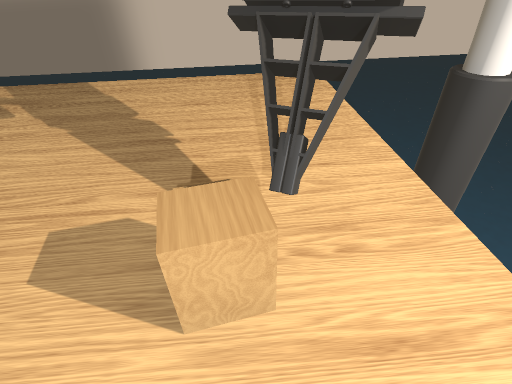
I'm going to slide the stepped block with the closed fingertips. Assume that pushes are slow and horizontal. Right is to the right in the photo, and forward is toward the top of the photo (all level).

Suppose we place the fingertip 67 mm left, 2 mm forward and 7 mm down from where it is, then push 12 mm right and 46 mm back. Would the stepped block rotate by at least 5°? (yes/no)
yes
